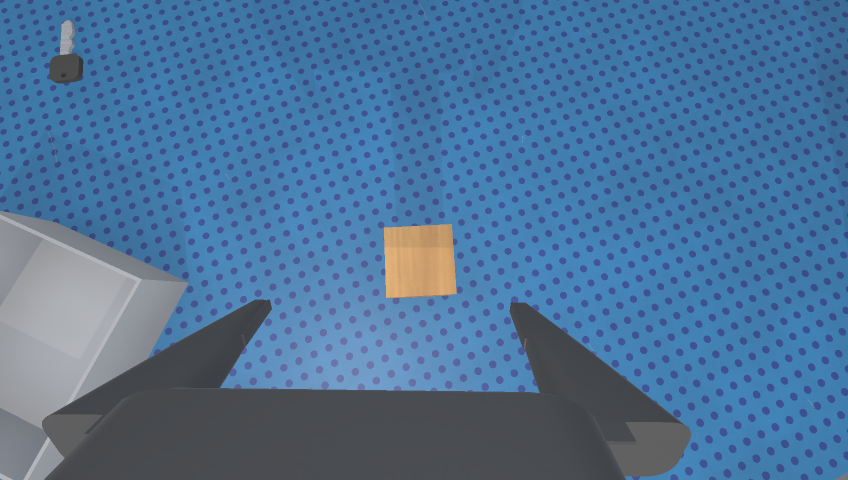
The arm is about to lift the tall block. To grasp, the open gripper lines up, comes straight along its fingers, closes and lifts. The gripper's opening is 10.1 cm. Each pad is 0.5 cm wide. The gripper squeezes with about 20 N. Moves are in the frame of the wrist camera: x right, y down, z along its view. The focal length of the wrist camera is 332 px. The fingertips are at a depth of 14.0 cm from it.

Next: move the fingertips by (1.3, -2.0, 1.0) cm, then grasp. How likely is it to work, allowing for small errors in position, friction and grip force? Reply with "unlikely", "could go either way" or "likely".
could go either way

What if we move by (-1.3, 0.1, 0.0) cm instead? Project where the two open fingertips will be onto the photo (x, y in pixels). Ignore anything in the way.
(240, 307) and (479, 310)

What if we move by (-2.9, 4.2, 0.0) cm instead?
(203, 402) and (442, 405)
